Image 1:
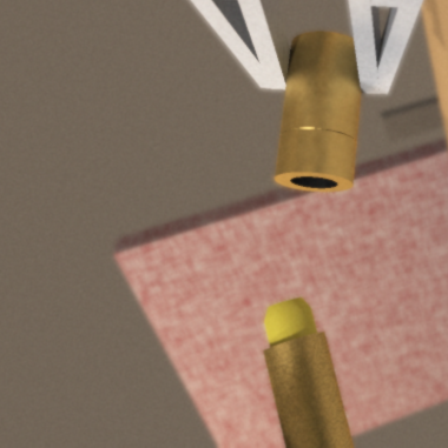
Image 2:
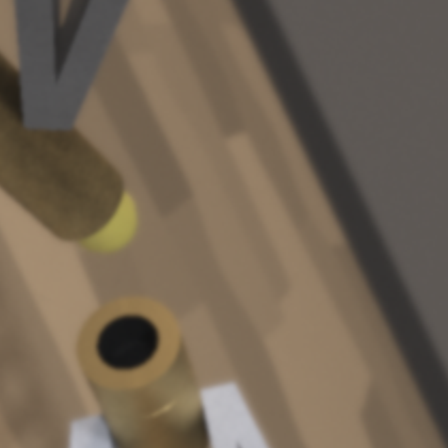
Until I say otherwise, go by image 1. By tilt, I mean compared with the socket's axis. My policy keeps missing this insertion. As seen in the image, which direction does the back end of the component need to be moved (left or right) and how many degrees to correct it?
Left, 19.8 degrees
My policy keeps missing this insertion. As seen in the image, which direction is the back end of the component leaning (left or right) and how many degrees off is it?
Right, 19.8 degrees
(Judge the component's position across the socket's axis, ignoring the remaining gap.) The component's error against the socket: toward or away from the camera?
Away
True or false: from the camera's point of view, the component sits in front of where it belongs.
False
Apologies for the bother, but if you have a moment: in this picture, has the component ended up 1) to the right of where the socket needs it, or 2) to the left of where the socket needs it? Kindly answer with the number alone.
2
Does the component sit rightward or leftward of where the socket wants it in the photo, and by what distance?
Leftward, 2.5 mm
